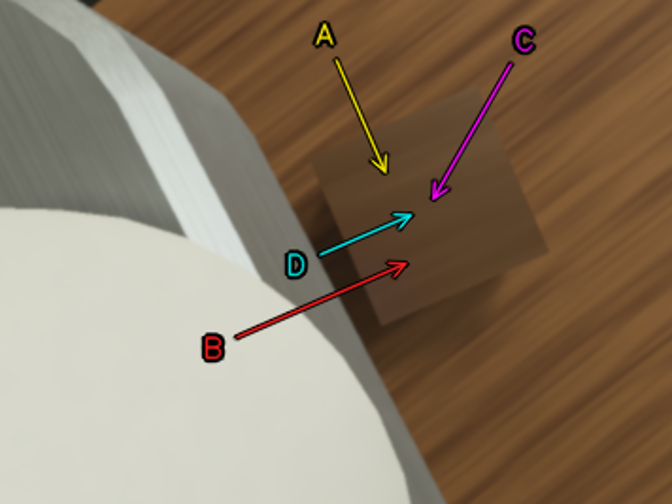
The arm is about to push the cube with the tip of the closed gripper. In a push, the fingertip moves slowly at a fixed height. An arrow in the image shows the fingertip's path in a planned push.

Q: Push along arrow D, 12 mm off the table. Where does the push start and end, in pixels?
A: From (320, 254) to (410, 215)

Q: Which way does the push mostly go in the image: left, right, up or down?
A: right

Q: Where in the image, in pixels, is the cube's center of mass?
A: (429, 207)

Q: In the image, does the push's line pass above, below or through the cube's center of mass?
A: Through it

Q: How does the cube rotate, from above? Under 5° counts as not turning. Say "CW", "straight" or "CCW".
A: straight
